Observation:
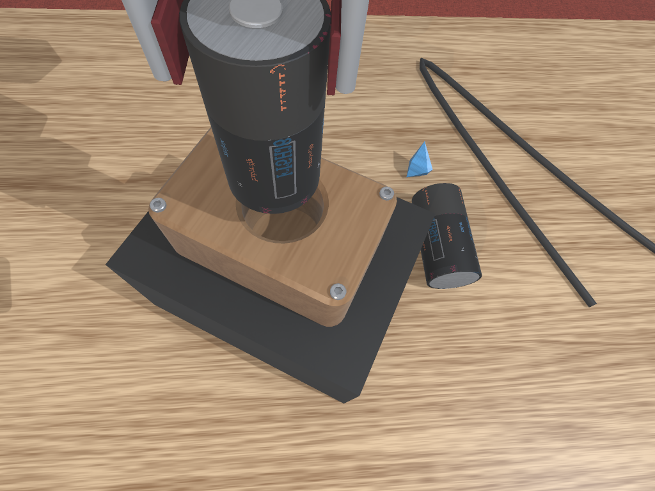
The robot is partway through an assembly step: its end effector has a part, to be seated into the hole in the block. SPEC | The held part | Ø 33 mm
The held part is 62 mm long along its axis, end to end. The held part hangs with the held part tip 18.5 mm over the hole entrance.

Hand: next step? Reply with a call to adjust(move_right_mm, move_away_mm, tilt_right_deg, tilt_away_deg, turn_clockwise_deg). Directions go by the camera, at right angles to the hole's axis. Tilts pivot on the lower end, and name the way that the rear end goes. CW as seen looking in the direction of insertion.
adjust(2.2, -0.3, 0, 0, 0)
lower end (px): (274, 174)
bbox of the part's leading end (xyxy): [227, 138, 319, 214]
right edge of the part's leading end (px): (319, 171)
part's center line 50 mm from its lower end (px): (261, 55)
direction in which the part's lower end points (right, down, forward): [-0.06, 0.42, 0.91]
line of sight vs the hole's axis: 31 deg
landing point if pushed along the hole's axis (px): (277, 201)
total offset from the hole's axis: 2 mm
